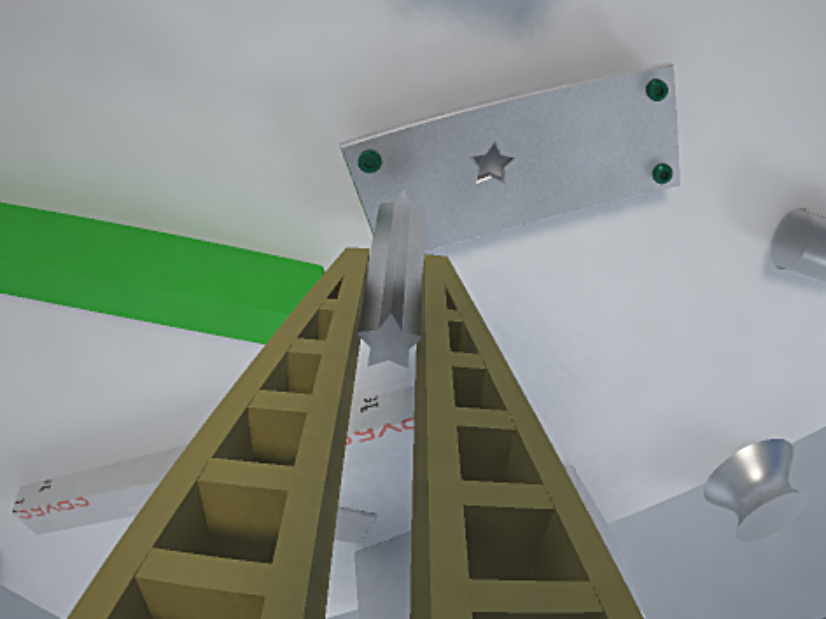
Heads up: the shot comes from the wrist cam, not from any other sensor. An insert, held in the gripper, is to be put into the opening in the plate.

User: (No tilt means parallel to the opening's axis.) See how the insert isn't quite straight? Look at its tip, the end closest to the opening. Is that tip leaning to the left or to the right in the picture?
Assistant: Right
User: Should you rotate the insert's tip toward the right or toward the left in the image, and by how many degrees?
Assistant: Toward the left, 4°
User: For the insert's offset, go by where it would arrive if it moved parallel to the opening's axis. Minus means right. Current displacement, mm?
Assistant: 23 mm
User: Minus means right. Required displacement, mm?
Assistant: -23 mm
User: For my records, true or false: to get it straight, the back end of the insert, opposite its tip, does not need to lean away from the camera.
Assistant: False
